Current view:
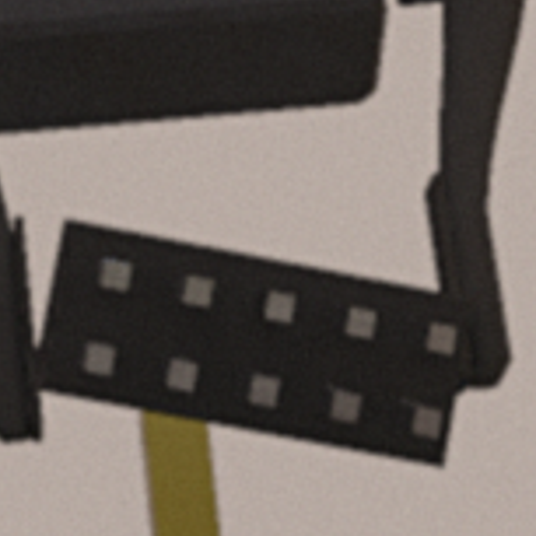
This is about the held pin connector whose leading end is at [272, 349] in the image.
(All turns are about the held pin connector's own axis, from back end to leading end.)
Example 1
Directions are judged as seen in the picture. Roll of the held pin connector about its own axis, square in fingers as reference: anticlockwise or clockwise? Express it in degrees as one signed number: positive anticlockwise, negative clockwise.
-17
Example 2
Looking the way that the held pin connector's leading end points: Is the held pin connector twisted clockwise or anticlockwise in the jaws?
Anticlockwise
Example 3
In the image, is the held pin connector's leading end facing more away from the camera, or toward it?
Toward
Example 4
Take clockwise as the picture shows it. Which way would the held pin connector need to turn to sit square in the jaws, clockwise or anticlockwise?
Anticlockwise
